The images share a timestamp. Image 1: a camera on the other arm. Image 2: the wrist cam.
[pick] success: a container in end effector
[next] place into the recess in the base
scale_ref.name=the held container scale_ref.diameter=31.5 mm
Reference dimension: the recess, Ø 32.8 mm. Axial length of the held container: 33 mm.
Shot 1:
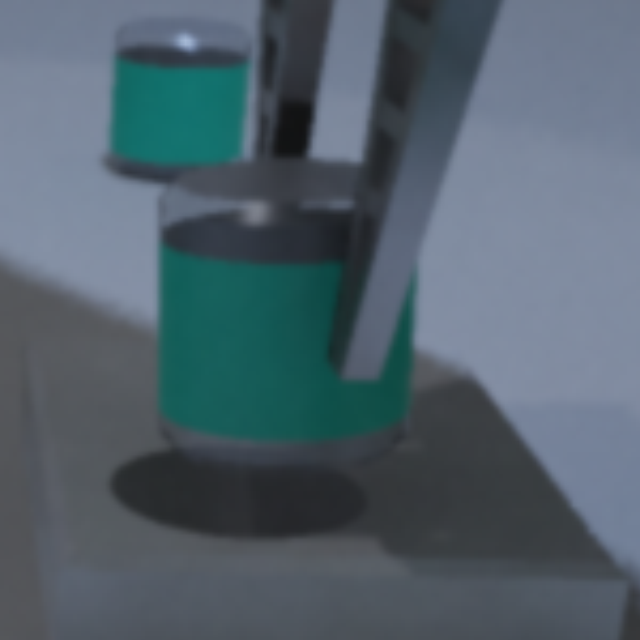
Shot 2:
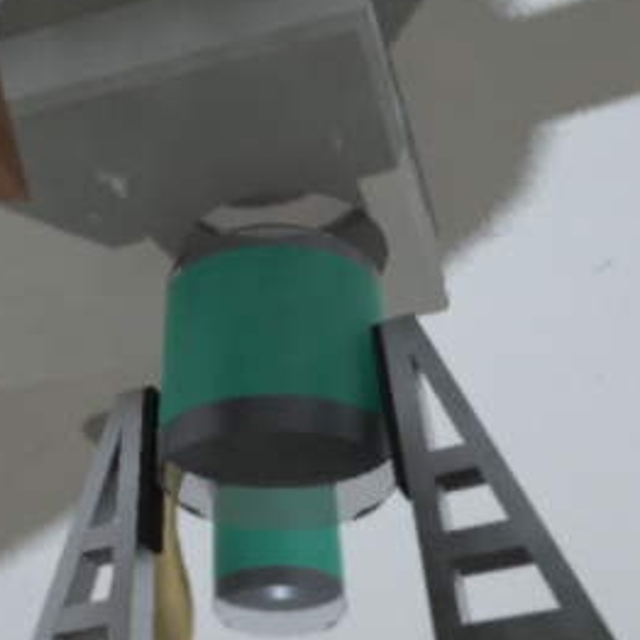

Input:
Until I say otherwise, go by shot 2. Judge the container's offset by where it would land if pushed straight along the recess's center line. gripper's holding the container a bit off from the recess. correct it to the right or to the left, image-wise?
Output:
to the right

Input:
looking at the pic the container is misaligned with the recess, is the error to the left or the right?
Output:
to the left

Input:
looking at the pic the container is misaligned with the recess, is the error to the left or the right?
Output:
to the left

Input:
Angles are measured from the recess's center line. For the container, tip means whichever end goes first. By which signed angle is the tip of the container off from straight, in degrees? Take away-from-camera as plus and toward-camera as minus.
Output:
-4.0°

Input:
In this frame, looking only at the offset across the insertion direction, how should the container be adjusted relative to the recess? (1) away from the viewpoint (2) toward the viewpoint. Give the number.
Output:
1

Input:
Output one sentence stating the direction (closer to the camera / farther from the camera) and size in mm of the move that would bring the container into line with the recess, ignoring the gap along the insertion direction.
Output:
Move it 4.9 mm farther from the camera.
